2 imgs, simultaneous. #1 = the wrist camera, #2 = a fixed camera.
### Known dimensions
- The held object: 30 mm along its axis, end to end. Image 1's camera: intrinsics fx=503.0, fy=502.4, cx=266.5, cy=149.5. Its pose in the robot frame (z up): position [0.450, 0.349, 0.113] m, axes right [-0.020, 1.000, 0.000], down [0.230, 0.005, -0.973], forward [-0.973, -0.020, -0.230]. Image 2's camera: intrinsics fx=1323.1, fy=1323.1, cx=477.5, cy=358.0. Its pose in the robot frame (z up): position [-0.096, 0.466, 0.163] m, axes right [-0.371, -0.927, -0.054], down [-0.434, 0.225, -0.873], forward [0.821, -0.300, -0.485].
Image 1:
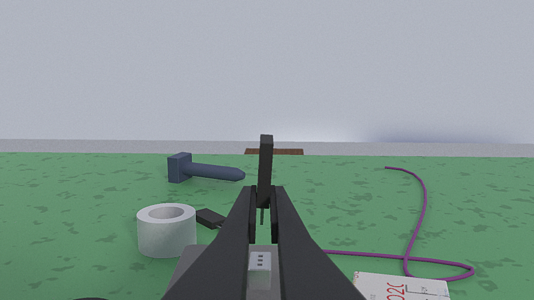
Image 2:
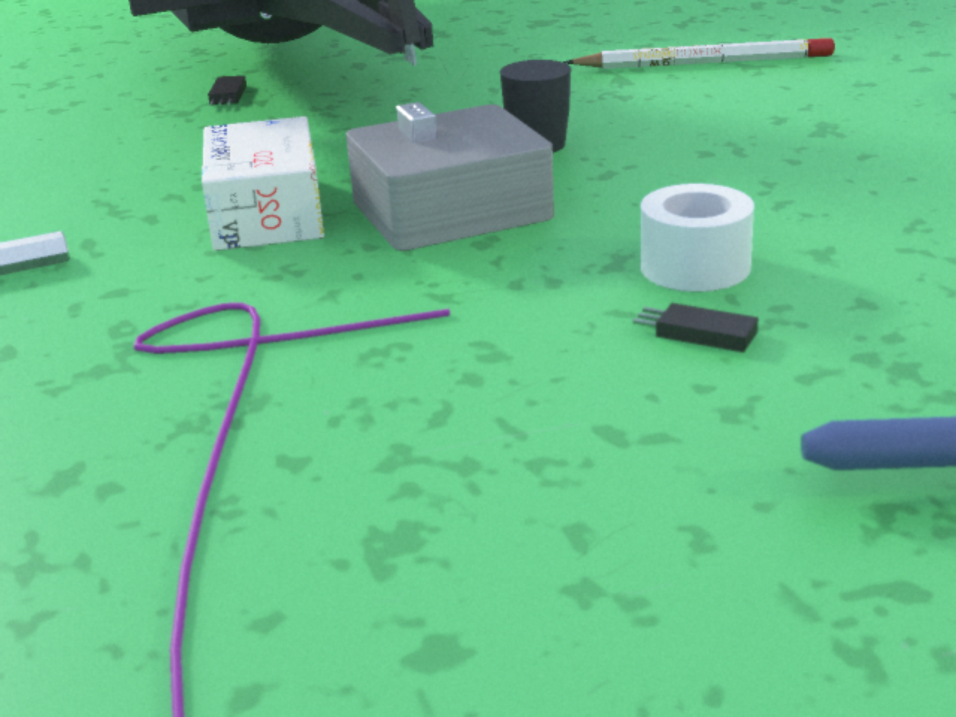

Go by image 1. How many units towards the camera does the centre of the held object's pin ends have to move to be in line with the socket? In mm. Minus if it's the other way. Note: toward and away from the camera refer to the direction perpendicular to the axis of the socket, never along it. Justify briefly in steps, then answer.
Image 1: tip at (261, 220), socket at (260, 260)
Image 2: tip at (410, 62), socket at (415, 110)
Let g be the gap along the axis, d the offset away from image 1's camera, and s the offset to the right in image 1
s ≈ 0.6 mm
In image 1 it looks 14.0 mm out along the axis: 0.9 g + 0.43 d = 14.0
In image 2 it looks 14.2 mm out along the axis: 0.95 g - 0.29 d - 0.11 s = 14.2
Solving: g = 15.2 mm, d = 0.7 mm
So: +0.7
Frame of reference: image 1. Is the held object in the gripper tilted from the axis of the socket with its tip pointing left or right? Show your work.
Tip at (261, 220)
30 mm back along its center line: (266, 139)
If it were straight, that would be at (261, 138)
The difference has a component of 5.3 px right
At about 2.92 px/mm, that's 5.3 / 2.92 = 1.8 mm
Its upper end leans asin(1.8 / 30) = 3° that way, so its tip points left
So: left
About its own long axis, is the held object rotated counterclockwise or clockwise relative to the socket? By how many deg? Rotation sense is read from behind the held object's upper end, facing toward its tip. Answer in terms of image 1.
2° counterclockwise
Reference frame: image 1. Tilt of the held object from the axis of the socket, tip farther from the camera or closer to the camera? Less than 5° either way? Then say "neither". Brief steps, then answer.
If it were straight, the held object would be seen about 69° from end-on
It's seen about 66° from end-on
Its upper end leans 69 - 66 = 3° closer to the camera, so its tip points farther from the camera
So: neither
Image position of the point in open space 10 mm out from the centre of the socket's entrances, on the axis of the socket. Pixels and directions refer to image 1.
(260, 234)
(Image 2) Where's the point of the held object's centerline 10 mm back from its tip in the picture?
(405, 29)
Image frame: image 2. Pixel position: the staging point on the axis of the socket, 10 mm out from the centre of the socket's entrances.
(413, 78)
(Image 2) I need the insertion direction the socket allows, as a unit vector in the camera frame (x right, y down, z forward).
[0.05, 0.87, 0.49]
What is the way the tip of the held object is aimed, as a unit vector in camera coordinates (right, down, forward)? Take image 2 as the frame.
[0.13, 0.88, 0.46]
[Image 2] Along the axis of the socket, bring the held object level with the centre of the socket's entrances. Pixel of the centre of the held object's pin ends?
(414, 110)
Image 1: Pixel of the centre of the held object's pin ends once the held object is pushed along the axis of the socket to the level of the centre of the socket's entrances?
(261, 259)
